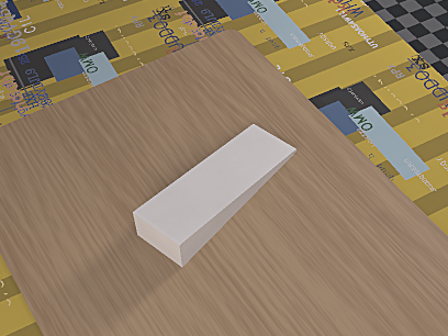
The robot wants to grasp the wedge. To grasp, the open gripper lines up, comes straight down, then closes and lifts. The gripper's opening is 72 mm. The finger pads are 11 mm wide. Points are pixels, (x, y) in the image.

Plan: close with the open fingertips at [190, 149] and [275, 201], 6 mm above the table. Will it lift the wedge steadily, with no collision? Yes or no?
Yes
